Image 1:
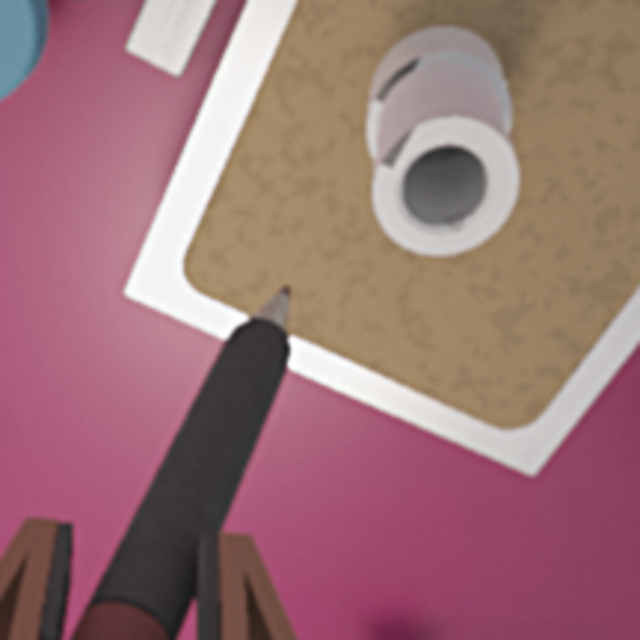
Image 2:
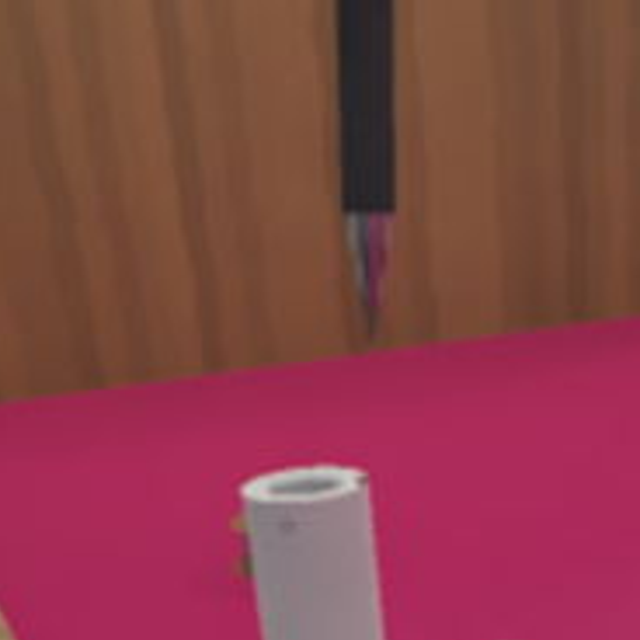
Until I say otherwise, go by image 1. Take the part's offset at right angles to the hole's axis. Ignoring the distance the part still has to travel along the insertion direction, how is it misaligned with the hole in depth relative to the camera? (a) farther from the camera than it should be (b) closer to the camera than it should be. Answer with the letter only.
a
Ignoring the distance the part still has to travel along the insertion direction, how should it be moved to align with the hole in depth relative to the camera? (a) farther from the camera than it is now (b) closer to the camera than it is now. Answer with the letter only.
b
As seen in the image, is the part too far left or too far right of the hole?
Too far left
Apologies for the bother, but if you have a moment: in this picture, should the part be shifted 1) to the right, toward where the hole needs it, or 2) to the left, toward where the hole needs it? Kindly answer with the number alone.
1
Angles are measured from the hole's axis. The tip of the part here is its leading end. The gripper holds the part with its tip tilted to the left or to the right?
The tip is tilted to the right.
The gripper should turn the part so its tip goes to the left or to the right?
So the tip goes to the left.
